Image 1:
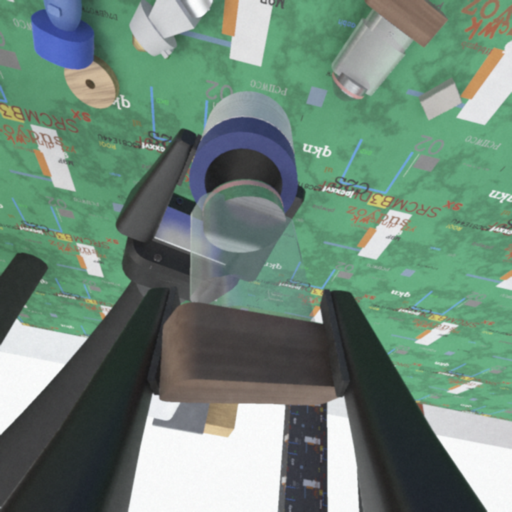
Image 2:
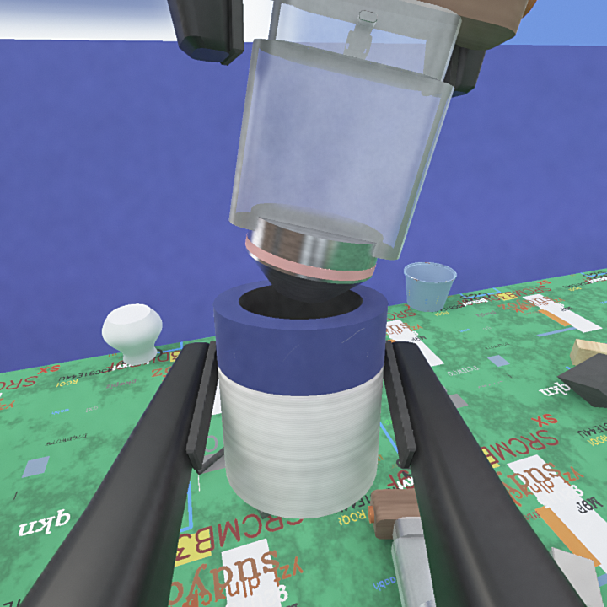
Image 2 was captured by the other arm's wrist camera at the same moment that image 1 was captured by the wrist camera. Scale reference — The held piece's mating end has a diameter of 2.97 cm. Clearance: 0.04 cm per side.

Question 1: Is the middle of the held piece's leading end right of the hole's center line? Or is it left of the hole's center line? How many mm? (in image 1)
Left, 1 mm
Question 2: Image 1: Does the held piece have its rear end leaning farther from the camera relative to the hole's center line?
Yes
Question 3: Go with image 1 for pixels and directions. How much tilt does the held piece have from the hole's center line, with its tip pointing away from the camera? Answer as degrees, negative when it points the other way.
-10
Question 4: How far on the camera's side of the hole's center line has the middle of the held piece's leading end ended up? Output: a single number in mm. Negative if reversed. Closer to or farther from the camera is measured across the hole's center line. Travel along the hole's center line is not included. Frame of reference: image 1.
-3
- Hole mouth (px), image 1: (243, 185)
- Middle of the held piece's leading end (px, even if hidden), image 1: (241, 195)
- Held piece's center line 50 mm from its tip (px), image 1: (255, 310)
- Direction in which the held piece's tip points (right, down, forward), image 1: [-0.11, -0.80, 0.59]
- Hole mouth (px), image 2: (300, 298)
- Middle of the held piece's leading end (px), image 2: (302, 289)
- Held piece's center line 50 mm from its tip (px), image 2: (357, 47)
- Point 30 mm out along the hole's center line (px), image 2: (300, 169)
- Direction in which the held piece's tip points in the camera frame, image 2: [-0.21, 0.89, 0.40]
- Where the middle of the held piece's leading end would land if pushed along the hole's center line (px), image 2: (302, 301)
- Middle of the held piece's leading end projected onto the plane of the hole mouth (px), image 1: (241, 191)
